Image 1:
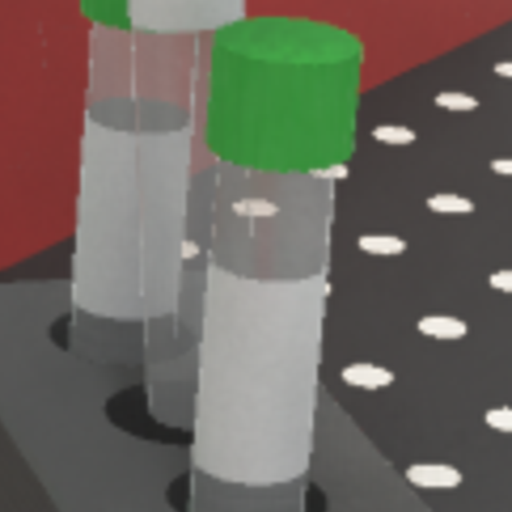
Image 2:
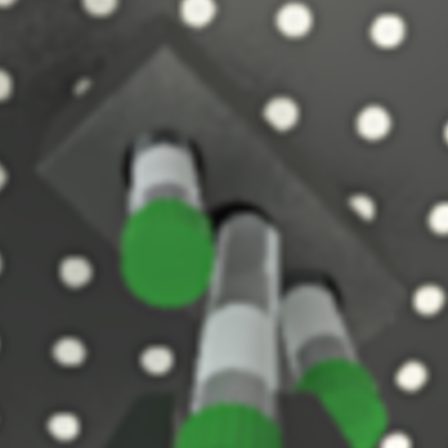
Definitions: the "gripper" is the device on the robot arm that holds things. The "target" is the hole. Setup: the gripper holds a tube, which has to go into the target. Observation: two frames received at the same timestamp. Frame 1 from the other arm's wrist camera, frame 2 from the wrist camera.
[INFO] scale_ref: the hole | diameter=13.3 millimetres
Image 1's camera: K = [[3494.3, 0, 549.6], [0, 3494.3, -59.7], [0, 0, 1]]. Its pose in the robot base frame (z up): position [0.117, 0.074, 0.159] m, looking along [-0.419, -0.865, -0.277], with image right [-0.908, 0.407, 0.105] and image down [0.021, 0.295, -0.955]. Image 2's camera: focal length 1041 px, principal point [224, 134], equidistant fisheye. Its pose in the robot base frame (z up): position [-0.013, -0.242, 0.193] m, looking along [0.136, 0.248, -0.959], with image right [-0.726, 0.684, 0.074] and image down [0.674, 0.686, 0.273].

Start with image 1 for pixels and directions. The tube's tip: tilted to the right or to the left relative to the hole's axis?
Right
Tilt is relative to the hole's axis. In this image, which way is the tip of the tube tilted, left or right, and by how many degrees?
Right, 7 degrees
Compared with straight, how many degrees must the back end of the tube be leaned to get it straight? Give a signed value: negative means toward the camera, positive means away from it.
-3°
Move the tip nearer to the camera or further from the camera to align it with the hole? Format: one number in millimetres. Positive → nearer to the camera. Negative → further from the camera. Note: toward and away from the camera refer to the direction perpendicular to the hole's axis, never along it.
-0.9
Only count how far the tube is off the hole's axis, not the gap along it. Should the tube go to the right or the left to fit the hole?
It should go to the left.
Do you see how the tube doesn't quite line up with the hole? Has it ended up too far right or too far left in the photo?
It's ended up too far right.
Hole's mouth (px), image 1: [181, 412]
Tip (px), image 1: [202, 411]
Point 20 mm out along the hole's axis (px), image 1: [199, 195]
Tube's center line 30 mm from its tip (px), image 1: [189, 74]
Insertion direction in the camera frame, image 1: [-0.11, 0.96, 0.28]
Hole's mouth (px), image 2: [235, 238]
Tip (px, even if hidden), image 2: [247, 240]
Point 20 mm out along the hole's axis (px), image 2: [246, 288]
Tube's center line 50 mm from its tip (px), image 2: [234, 392]
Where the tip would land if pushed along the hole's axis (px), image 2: [247, 238]
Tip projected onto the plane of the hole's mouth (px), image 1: [202, 418]
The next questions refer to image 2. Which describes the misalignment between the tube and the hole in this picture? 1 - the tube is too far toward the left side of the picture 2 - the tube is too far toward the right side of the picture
2
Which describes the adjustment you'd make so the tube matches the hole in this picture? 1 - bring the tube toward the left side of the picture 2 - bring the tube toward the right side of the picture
1
